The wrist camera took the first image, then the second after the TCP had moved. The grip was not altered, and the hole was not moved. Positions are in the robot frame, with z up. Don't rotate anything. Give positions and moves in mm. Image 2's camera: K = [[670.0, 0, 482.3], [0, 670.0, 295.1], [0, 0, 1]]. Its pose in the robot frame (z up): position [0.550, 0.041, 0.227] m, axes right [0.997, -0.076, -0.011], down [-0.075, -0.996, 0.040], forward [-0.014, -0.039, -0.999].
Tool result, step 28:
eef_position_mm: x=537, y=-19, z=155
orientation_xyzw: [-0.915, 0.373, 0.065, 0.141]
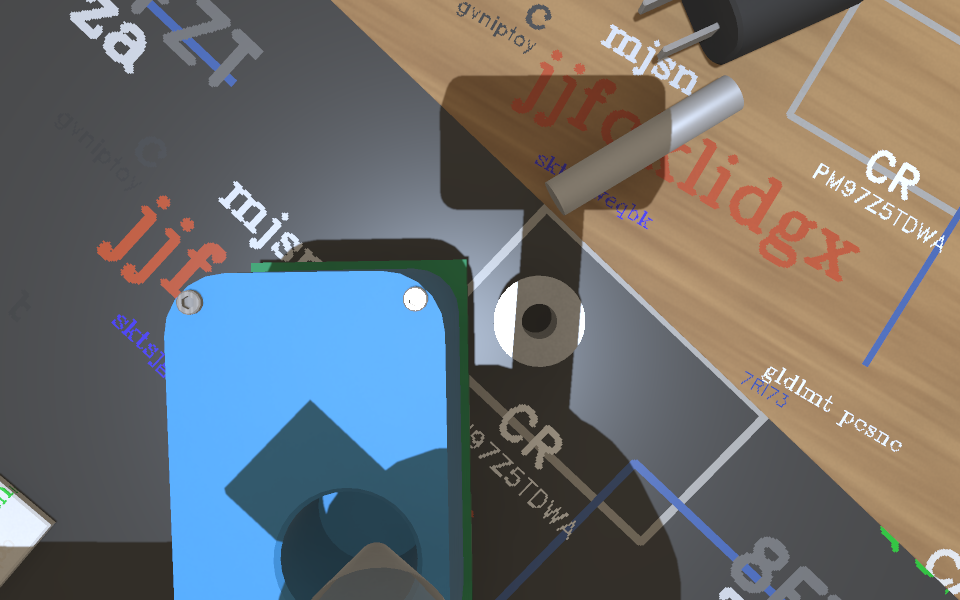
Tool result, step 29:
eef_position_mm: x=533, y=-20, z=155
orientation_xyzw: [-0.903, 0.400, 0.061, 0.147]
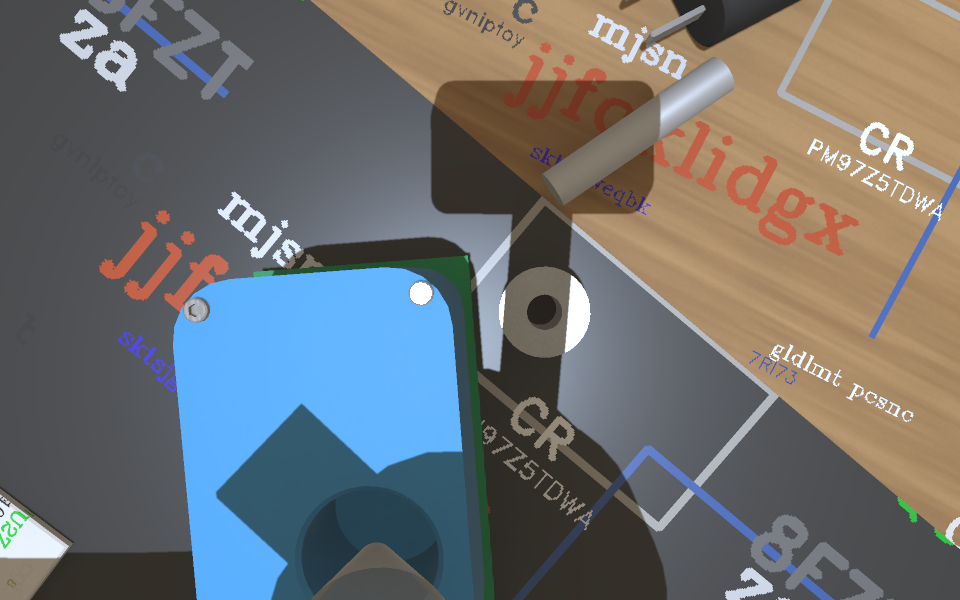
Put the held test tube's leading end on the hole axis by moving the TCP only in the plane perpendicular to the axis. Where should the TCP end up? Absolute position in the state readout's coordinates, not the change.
x=531, y=-22, z=155
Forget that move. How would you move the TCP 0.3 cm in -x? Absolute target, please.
x=530, y=-20, z=155
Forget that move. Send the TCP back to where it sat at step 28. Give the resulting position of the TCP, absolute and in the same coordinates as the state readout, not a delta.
x=537, y=-19, z=155
